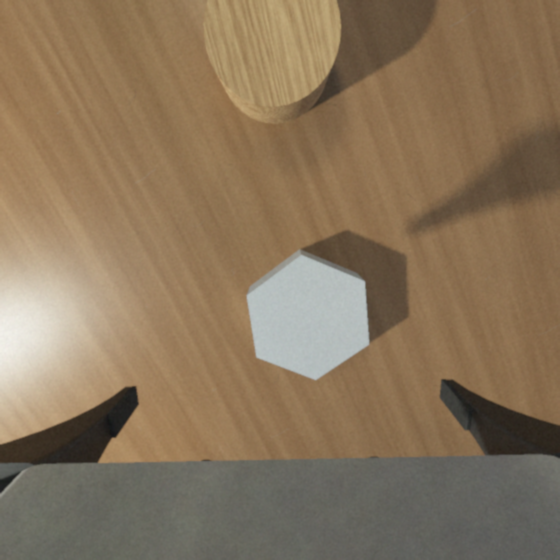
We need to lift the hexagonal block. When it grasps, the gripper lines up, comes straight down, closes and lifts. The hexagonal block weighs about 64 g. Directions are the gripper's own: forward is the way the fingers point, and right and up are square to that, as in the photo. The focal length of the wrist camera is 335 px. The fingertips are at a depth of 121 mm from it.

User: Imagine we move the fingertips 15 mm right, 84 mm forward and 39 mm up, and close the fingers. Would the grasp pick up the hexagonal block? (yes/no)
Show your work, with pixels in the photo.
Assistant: Open fingertips: (215, 249) and (405, 244)
Their height above the table: 4 mm
Way in: clear.
The fingers overlap it by 15 mm from their tips.
They only catch its edge, so the first finger pushes it aside.
Answer: no

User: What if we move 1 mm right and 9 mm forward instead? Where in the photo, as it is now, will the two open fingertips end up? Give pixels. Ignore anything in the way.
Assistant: (149, 381) and (431, 375)

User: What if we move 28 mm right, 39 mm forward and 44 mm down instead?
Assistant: (236, 426) and (453, 422)

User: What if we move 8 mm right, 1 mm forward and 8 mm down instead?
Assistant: (165, 412) and (459, 405)

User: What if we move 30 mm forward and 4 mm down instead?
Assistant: (167, 364) and (408, 358)
